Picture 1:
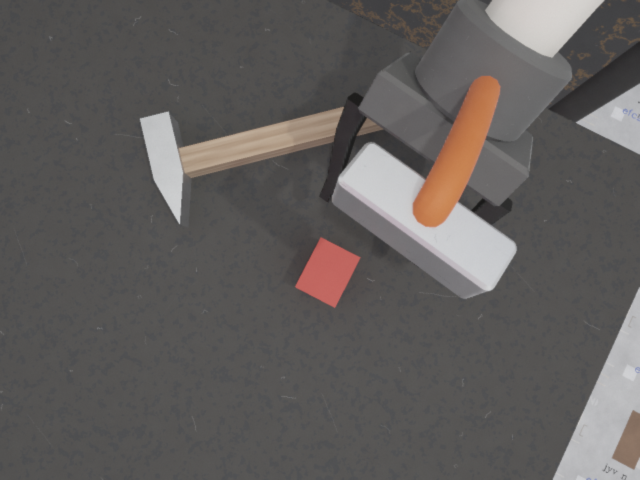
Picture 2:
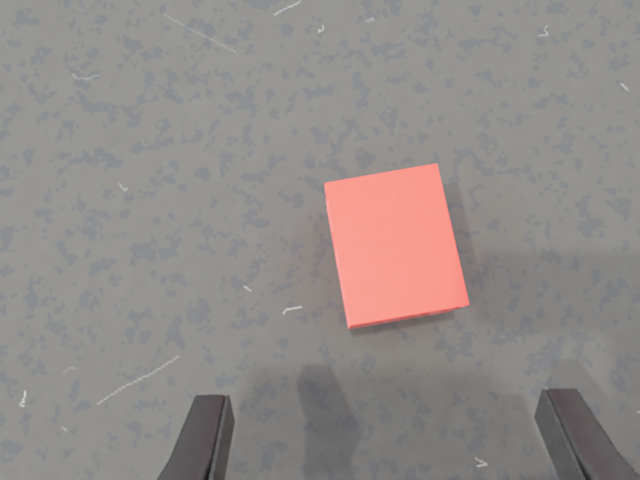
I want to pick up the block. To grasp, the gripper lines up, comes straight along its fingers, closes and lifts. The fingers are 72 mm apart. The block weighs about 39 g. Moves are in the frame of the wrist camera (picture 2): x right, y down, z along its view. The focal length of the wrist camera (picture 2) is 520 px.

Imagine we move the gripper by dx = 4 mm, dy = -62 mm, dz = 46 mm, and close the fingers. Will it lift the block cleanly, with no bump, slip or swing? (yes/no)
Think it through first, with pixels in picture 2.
Open fingertips: (267, 172) and (489, 165)
Their height above the table: 18 mm
Way in: clear.
The fingers overlap it by 22 mm from their tips.
Width at the pads: 35 mm
Once gripped, the pads press on it about 5° from head-on.
Weight: about 39 g
Center of mass: (389, 251)
The pads can hold that.
Answer: yes
